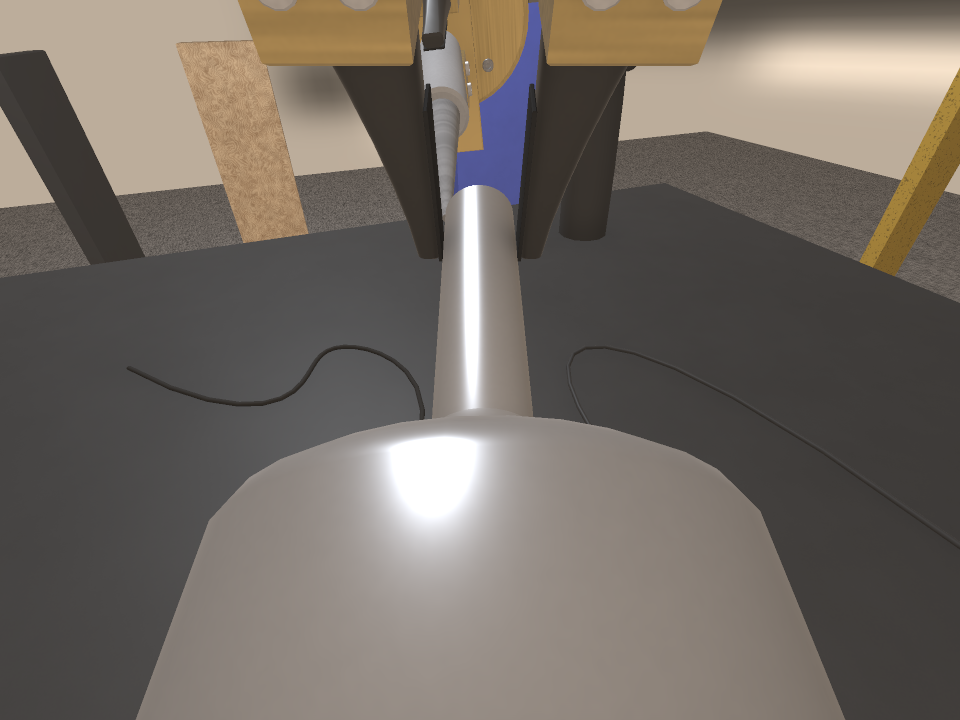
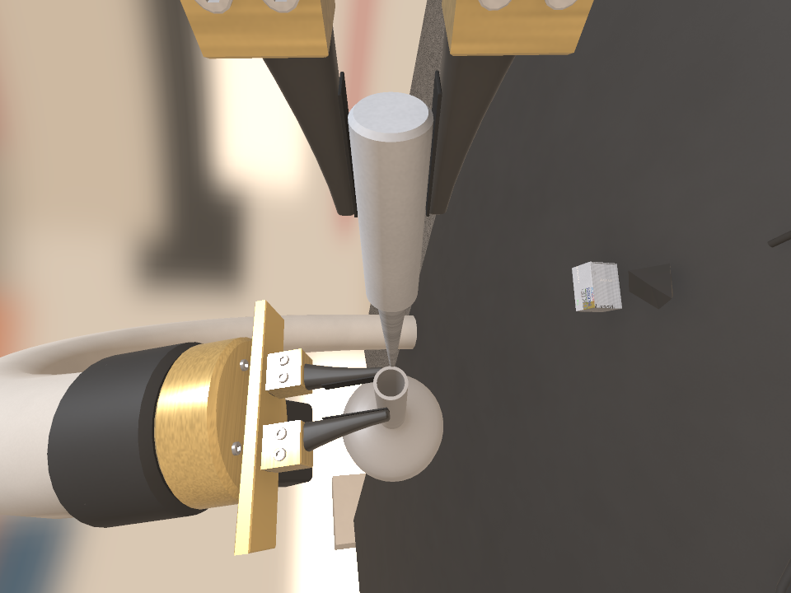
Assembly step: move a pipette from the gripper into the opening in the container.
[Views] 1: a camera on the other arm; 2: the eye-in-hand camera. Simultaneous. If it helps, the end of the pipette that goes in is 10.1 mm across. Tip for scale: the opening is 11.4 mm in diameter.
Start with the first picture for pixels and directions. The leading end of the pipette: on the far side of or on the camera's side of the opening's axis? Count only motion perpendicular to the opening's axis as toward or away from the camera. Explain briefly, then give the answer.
The first picture: tip at [446, 218], opening at [479, 216]
The second picture: tip at [392, 364], opening at [390, 382]
Let g be the gap along the axis, d the offset away from the first picture's camera, and s the offset to the right in the first picture
s ≈ -6.8 mm
In the first picture it looks -0.2 mm out along the axis: 0.55 g - 0.84 d - 0.05 s = -0.2
In the second picture it looks 0.9 mm across the axis (right is positive): 0.99 d + 0.12 s = 0.9
Solving: g = 1.7 mm, d = 1.7 mm
So: Far side

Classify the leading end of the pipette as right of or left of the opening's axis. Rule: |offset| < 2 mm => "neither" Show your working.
Tip at [446, 218], opening at [479, 216]
Gap along the axis ≈ 1.6 mm
Pushed straight in, it lands at [446, 222]
Its miss has a component of 32.5 px left
Scale that way ≈ 4.74 px/mm
Offset = 32.5 / 4.74 = 6.9 mm
So: Left

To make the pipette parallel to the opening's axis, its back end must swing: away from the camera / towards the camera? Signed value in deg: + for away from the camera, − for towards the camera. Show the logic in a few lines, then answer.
Tip at [446, 218]
50 mm back along its center line: [442, 119]
If it were straight, that would be at [453, 117]
The difference has a component of 3.1 px away from the camera
At about 3.66 px/mm, that's 3.1 / 3.66 = 0.8 mm
Its back end leans asin(0.8 / 50) = 1° that way, so its tip points towards the camera
So: -1

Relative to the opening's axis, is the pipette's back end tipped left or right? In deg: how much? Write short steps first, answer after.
Tip at [446, 218]
50 mm back along its center line: [442, 119]
If it were straight, that would be at [453, 117]
The difference has a component of 10.4 px left
At about 3.53 px/mm, that's 10.4 / 3.53 = 2.9 mm
Its back end leans asin(2.9 / 50) = 3° that way, so its tip points right
So: 3 degrees left

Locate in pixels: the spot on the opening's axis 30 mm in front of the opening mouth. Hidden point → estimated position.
[478, 148]

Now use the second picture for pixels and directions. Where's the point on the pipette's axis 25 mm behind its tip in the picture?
[392, 335]

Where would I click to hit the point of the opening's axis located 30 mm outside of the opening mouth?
[389, 354]

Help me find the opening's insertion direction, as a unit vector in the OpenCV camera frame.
[0.00, 0.52, 0.86]

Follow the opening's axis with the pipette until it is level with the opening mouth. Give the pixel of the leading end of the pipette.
[392, 366]

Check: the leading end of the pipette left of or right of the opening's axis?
Right

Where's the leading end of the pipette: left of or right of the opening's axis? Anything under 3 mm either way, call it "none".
none
